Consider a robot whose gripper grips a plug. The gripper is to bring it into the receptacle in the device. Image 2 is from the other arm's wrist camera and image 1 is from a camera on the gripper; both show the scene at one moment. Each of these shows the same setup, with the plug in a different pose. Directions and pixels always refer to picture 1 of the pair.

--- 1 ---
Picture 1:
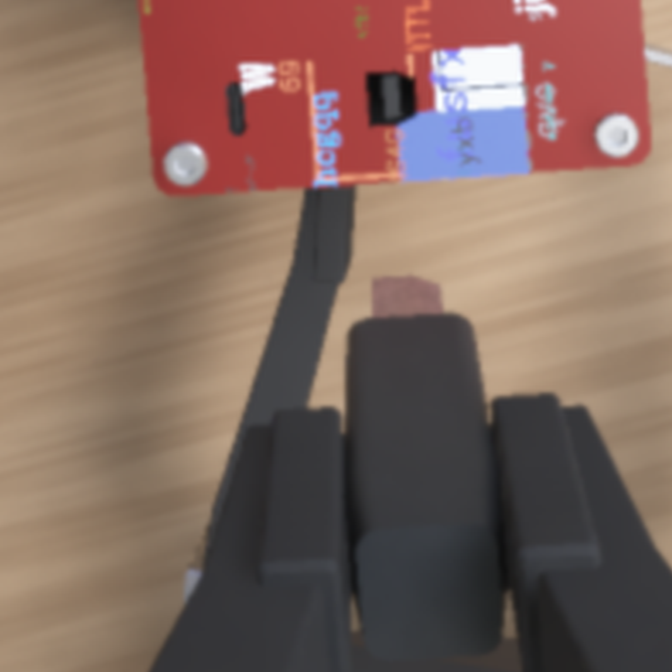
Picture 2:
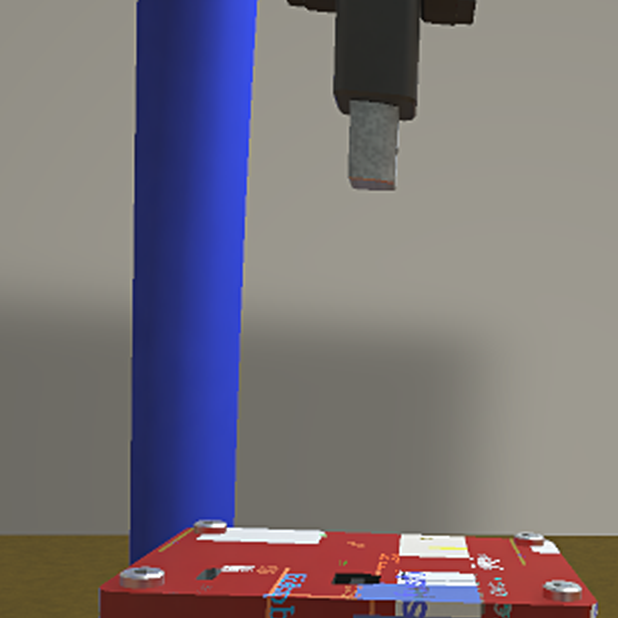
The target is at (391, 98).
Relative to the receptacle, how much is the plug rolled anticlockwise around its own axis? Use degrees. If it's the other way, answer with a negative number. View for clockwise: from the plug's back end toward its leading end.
0
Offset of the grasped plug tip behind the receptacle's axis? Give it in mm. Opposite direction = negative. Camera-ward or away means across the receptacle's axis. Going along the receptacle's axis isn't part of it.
0
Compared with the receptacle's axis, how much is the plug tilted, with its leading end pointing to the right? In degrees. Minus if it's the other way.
0
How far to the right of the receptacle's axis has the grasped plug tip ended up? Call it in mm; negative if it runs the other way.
0
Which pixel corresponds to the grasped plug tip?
(408, 311)

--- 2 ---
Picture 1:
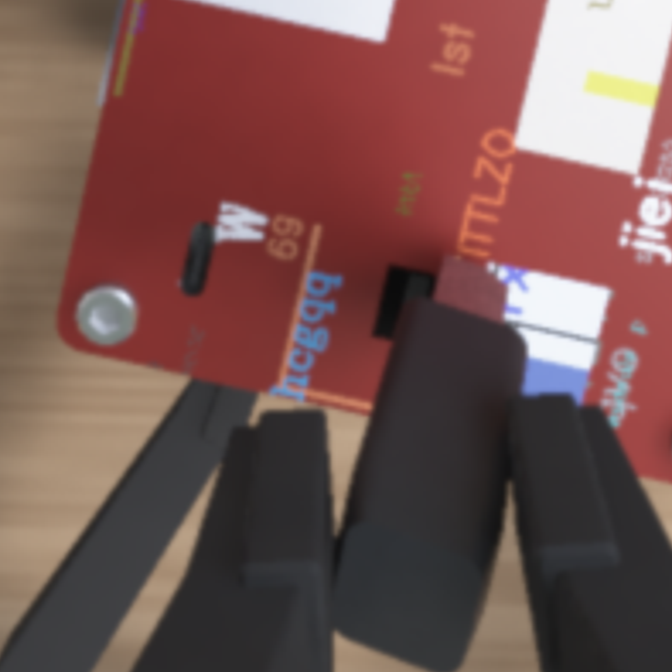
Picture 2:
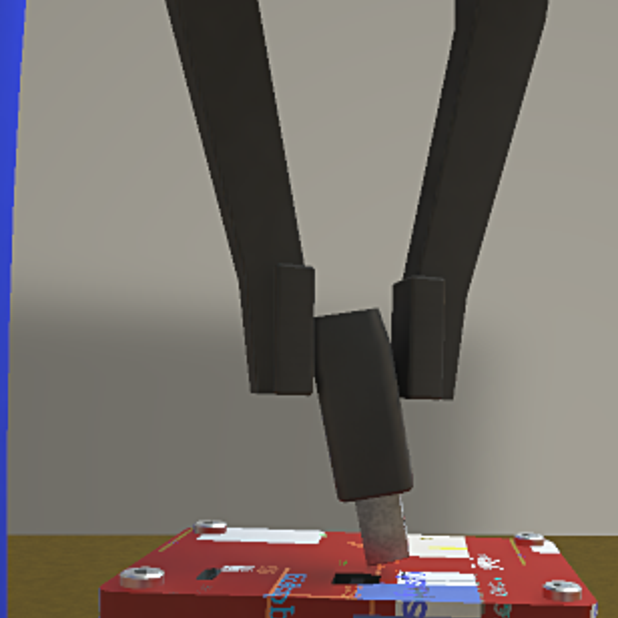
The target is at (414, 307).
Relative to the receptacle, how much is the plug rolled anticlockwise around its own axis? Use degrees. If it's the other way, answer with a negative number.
+1
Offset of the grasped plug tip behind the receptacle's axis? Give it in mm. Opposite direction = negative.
-2
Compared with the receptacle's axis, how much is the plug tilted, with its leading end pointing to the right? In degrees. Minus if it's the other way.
+13
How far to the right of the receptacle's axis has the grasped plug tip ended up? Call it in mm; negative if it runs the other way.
+6
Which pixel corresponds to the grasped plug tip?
(471, 297)

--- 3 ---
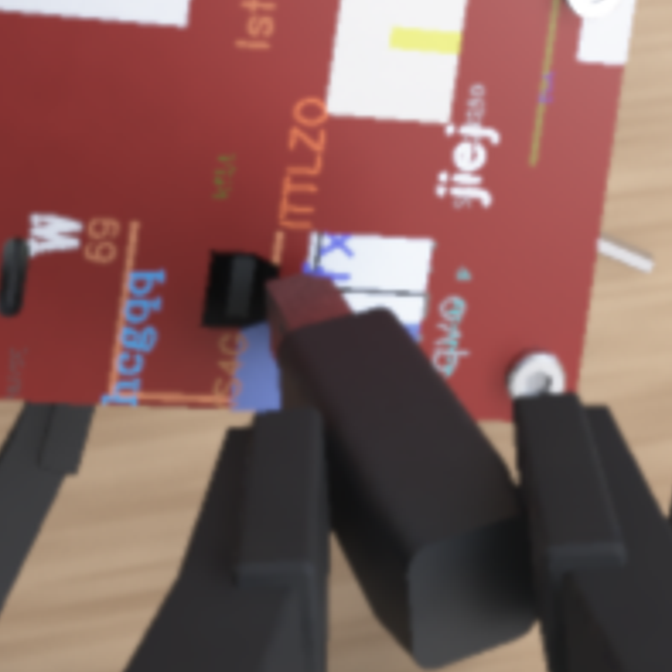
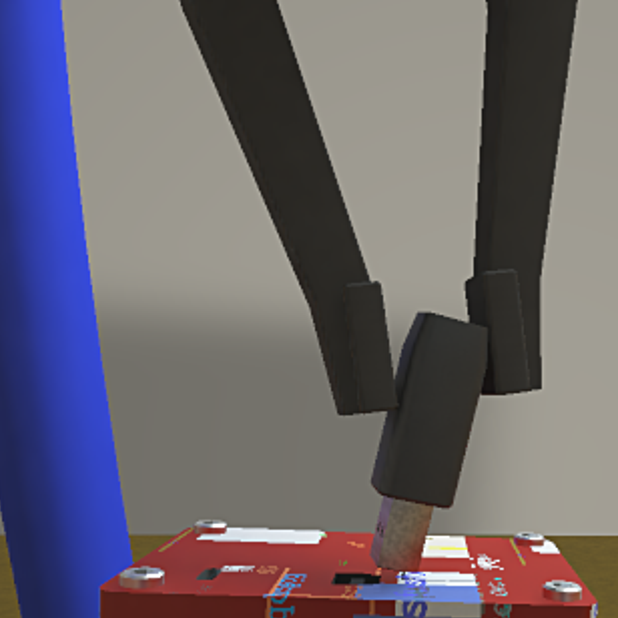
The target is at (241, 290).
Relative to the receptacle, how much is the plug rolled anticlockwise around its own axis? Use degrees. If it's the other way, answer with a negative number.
+12
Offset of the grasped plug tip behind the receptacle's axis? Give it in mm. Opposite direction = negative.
+2
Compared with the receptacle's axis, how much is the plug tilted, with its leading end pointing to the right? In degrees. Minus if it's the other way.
-10
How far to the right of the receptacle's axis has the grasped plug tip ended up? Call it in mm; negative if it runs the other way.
+6
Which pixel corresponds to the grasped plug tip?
(300, 309)

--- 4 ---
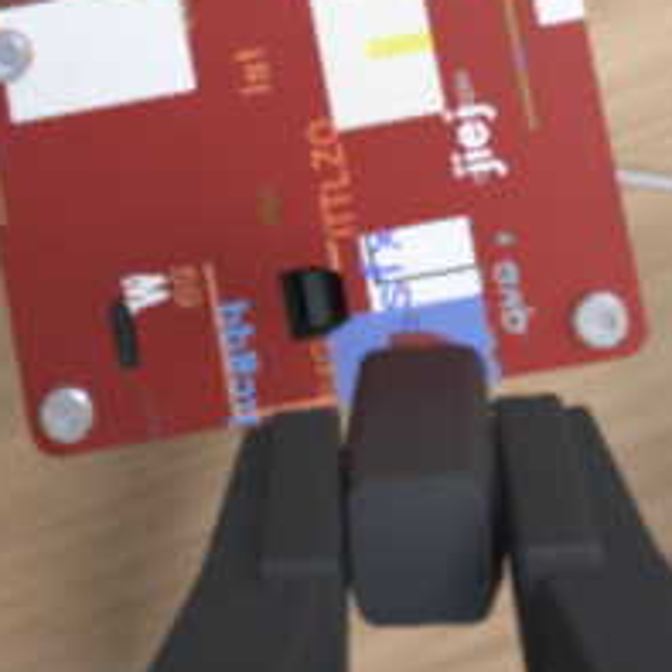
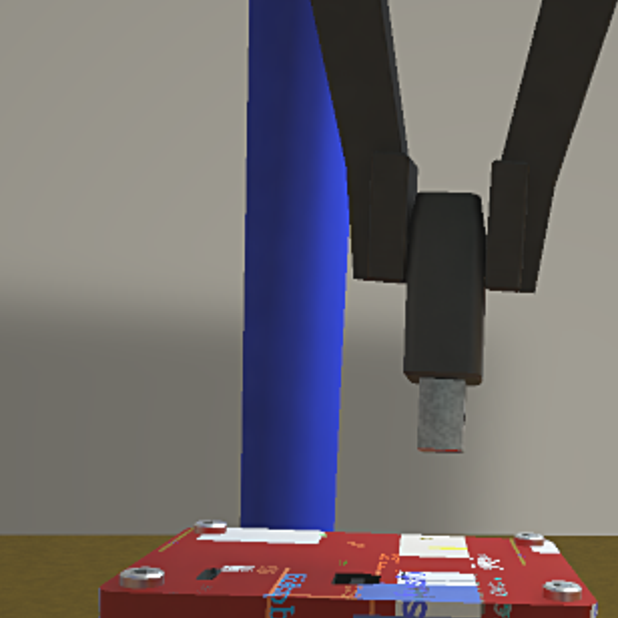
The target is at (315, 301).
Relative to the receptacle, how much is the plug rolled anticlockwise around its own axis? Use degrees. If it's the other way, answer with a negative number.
-7
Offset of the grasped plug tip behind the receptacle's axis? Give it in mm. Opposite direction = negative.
-3
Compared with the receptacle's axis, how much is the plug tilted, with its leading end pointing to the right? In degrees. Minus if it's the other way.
+2
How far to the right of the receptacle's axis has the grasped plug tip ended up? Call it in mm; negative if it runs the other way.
+13
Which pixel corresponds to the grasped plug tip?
(426, 370)

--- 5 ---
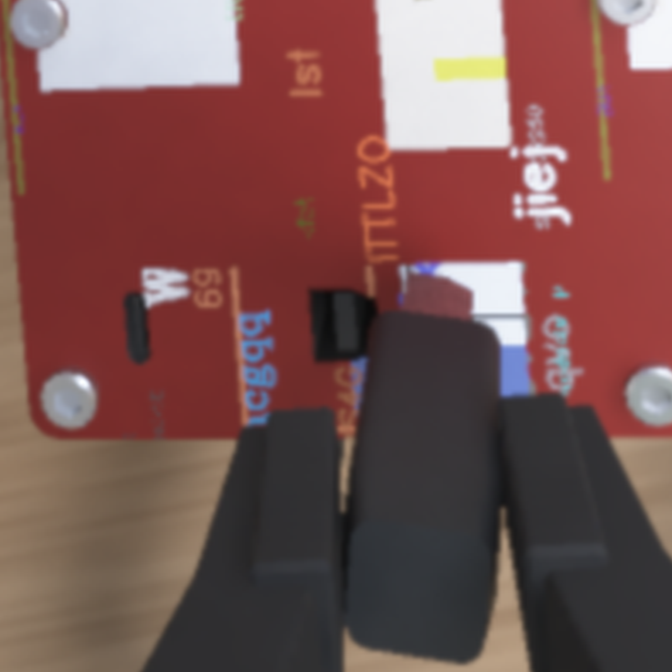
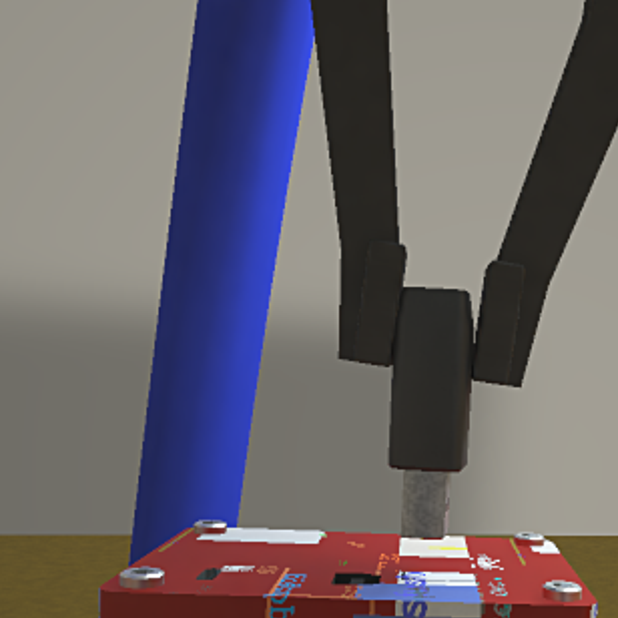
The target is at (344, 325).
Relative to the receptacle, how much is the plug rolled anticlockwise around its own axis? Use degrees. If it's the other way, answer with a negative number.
-8
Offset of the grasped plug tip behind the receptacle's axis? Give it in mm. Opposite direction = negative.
-7
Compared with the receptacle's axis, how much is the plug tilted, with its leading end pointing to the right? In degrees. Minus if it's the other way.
0
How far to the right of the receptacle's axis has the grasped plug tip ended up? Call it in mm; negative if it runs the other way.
+10
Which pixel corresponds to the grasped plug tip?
(437, 310)

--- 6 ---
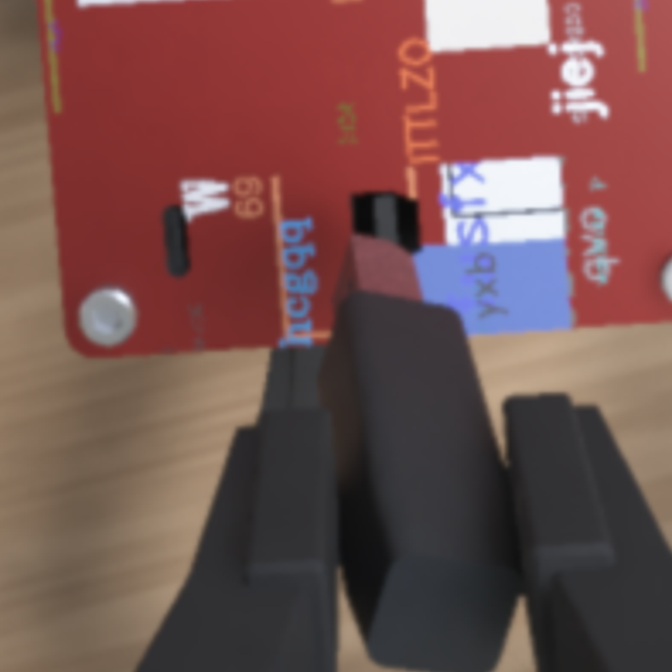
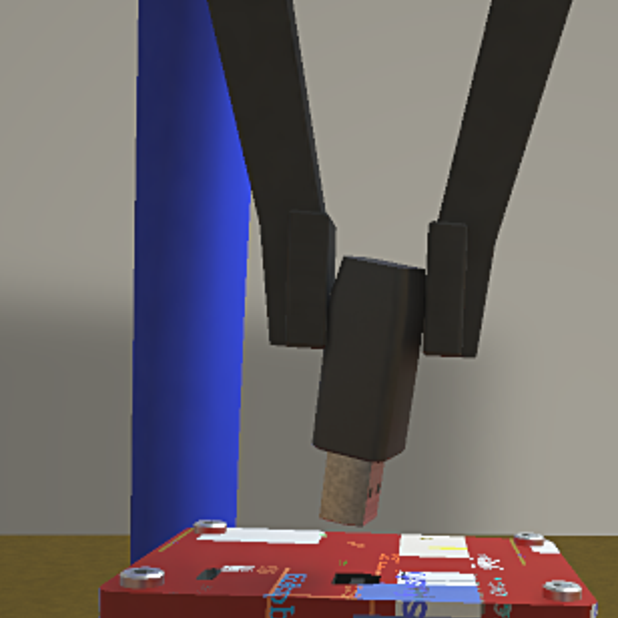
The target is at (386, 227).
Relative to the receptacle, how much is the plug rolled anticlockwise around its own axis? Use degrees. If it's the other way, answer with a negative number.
-19
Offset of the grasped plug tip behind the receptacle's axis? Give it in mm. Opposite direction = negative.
0
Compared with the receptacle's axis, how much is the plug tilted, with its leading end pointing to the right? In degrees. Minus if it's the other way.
-6
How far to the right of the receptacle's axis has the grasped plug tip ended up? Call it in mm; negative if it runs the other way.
-2
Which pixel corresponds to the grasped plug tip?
(373, 271)
